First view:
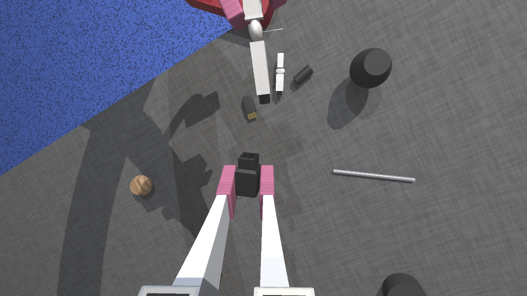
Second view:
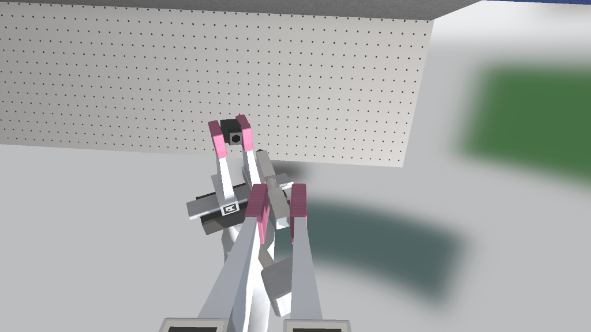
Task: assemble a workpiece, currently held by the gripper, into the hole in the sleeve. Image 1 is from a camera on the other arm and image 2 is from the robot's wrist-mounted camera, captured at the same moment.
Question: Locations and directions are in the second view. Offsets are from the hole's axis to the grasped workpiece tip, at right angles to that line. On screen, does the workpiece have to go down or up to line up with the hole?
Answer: Down

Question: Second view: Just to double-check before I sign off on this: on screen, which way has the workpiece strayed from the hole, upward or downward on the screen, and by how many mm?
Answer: Upward, 1.7 mm

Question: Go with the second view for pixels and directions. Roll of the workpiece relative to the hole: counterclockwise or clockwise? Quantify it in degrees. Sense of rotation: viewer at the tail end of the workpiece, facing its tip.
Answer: Unclear from this view: probably between 12° clockwise and 18° counterclockwise. I'd look again from closer, or from another side.

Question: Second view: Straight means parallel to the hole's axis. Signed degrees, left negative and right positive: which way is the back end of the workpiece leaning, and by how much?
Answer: -9°

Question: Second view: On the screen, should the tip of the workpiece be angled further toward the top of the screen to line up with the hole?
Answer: No

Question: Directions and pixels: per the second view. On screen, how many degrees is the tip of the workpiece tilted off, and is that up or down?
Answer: 6°, up
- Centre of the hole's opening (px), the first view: (248, 155)
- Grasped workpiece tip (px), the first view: (265, 102)
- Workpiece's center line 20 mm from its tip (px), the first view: (260, 63)
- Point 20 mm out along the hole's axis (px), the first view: (249, 121)
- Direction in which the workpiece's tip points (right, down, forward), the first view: [0.13, 0.91, 0.40]
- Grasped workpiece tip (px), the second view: (260, 152)
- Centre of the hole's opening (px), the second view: (236, 138)
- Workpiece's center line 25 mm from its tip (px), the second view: (268, 176)
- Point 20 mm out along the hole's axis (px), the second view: (244, 150)
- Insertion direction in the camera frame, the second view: [-0.45, -0.50, 0.74]
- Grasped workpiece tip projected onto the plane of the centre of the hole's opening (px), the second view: (246, 134)
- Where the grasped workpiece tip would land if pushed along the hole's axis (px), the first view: (263, 155)
